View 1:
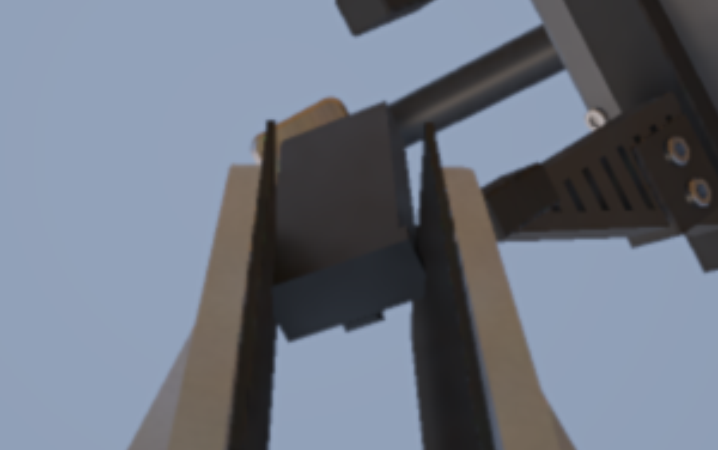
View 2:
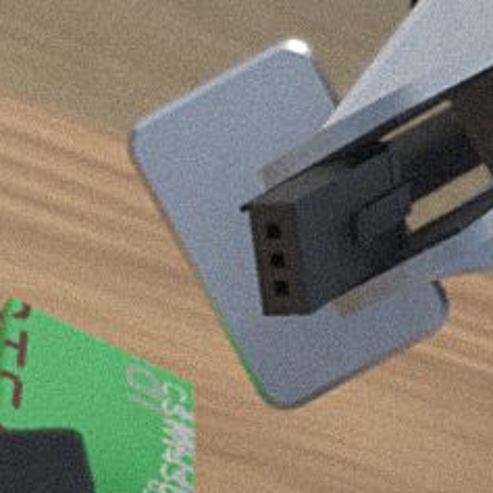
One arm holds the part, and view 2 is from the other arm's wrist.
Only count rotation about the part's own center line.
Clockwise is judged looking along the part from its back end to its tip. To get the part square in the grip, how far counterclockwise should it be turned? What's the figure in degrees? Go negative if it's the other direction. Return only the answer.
-25
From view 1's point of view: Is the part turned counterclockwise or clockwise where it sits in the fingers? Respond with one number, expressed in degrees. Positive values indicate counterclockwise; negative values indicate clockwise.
25
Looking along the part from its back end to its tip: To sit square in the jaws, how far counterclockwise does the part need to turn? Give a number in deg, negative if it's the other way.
-25
